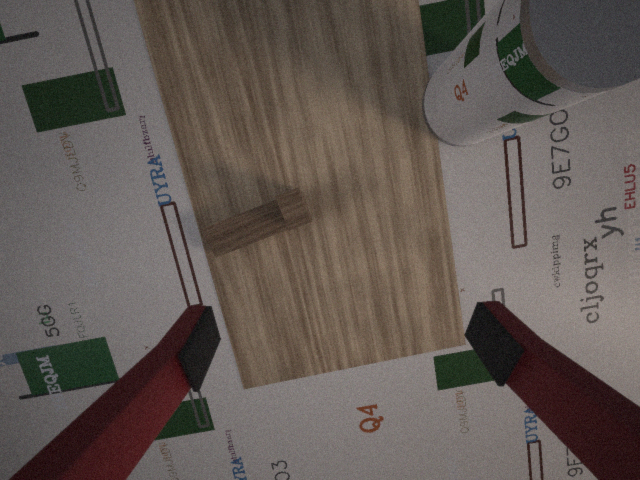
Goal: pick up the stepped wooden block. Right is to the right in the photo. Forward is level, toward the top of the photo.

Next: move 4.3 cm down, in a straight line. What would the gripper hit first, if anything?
Nothing

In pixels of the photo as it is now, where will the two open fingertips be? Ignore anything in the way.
[248, 286] and [422, 284]

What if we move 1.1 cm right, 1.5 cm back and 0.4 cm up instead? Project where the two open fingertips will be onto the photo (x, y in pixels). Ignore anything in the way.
[242, 364] and [501, 360]

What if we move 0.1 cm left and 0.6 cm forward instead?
[212, 307] and [467, 303]
